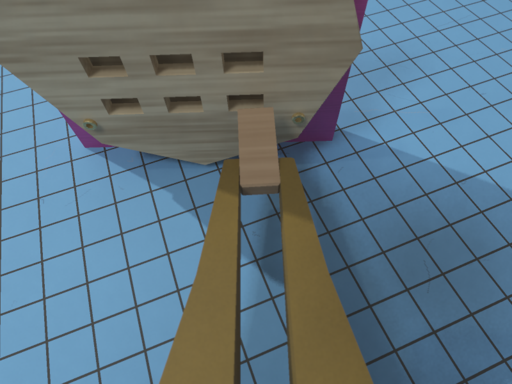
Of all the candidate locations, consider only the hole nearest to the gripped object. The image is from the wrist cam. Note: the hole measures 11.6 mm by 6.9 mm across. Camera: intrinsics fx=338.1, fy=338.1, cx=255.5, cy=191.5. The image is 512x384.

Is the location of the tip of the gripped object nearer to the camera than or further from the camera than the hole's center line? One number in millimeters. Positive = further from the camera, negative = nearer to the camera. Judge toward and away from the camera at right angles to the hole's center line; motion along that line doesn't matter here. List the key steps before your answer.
Leading end at [255, 113], hole at [245, 102]
Gap along the axis ≈ 3.8 mm
Pushed straight in, it lands at [255, 104]
Its miss has a component of 2.1 px further from the camera
Scale that way ≈ 2.33 px/mm
Offset = 2.1 / 2.33 = 0.9 mm
Final answer: 0.9
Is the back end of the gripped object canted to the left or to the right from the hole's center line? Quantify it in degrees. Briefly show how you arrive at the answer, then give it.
Leading end at [255, 113]
20 mm back along its center line: [259, 167]
If it were straight, that would be at [256, 164]
The difference has a component of 2.5 px to the right
At about 3.46 px/mm, that's 2.5 / 3.46 = 0.7 mm
Its back end leans asin(0.7 / 20) = 2° that way, so its leading end points to the left
Final answer: 2 degrees right
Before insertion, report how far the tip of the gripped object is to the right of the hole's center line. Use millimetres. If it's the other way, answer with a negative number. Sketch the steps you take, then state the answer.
Leading end at [255, 113], hole at [245, 102]
Gap along the axis ≈ 3.8 mm
Pushed straight in, it lands at [255, 104]
Its miss has a component of 9.6 px to the right
Scale that way ≈ 3.1 px/mm
Offset = 9.6 / 3.1 = 3.1 mm
Final answer: 3.1
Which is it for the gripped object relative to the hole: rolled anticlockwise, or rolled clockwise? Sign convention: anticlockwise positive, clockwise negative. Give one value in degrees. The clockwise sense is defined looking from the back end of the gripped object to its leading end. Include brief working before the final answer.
Across its leading end, its midline runs from [239, 114] to [271, 112]
Matched to the hole, that would run from [239, 114] to [271, 112]
So it's rolled about 0°
Final answer: 0
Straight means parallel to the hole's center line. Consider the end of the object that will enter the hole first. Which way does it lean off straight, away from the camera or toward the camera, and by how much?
Toward the camera, 6°
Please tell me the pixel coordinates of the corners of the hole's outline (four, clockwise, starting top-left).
[226, 95], [263, 94], [263, 110], [228, 111]
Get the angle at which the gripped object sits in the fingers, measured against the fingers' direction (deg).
8
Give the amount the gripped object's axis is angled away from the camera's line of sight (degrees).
51
